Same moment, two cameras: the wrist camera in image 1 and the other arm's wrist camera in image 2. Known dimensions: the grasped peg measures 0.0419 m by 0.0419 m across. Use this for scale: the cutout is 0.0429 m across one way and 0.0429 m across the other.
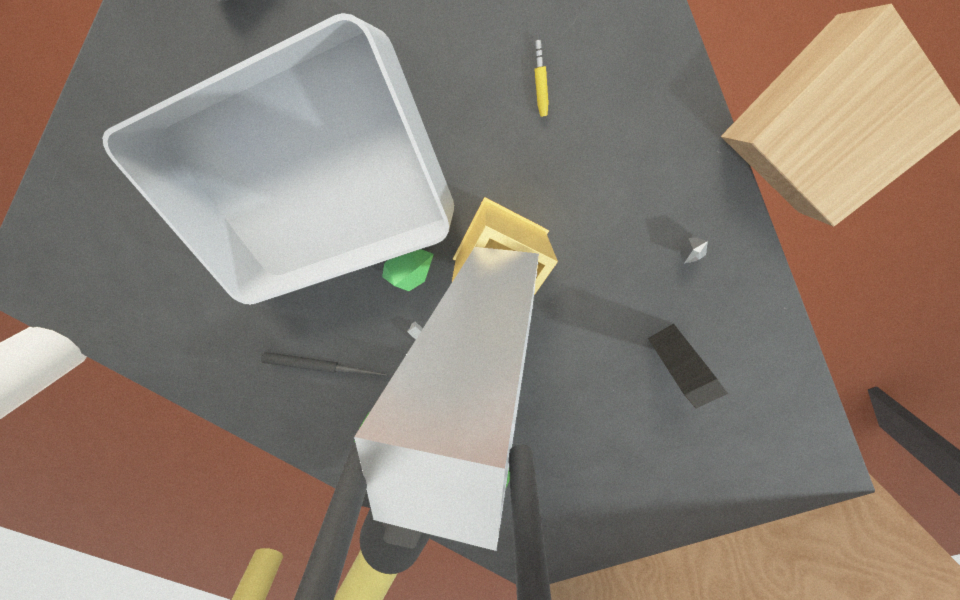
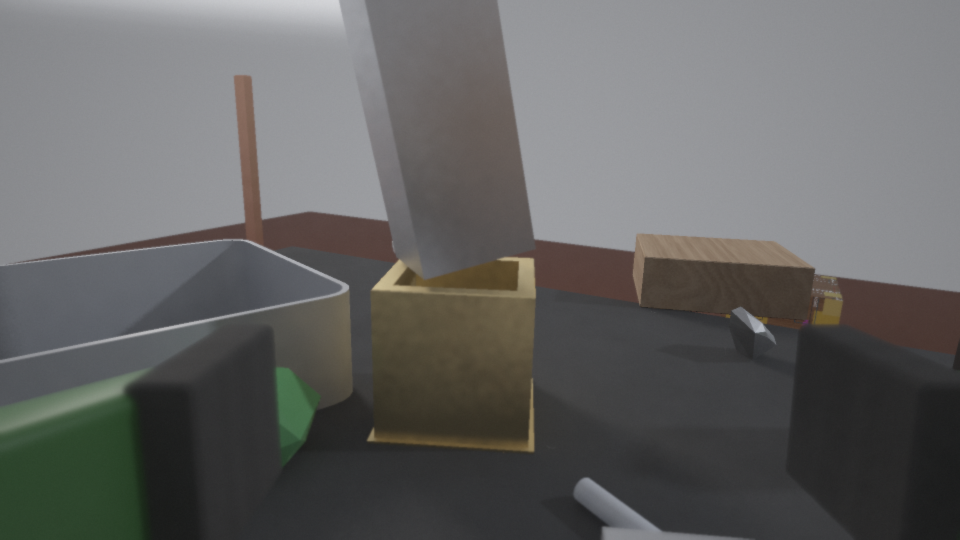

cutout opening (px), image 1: [502, 277]
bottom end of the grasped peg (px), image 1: [504, 279]
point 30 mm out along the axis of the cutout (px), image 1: [504, 300]
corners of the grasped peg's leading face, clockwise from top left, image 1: [474, 246], [539, 253], [532, 309], [473, 302]
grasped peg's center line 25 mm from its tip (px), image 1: [498, 296]
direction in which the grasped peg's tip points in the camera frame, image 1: [0.21, -0.48, 0.85]
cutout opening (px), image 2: [461, 272]
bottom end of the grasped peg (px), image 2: [462, 253]
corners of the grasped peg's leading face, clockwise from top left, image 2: [396, 257], [491, 232], [535, 248], [424, 279]
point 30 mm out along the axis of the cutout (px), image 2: [462, 192]
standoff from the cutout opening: 7 mm
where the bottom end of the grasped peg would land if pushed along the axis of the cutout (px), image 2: [461, 270]
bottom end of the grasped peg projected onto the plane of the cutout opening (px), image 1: [503, 274]
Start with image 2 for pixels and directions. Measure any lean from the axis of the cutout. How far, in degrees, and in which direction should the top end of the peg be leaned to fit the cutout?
11° to the right
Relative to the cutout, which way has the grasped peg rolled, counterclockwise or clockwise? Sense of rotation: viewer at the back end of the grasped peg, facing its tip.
counterclockwise
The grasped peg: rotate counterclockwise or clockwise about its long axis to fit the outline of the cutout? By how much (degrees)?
26° clockwise
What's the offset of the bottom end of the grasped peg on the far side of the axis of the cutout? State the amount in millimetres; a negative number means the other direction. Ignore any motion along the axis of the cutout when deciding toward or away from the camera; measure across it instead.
+2
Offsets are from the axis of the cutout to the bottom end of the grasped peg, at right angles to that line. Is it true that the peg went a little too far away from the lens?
Yes
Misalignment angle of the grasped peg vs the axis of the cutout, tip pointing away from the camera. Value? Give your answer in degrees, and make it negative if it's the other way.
+1
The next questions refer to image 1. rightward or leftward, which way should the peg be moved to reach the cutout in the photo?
leftward
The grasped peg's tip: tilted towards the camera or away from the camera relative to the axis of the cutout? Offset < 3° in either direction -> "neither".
away
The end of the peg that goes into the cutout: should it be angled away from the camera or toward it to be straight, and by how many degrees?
Toward the camera, 4°
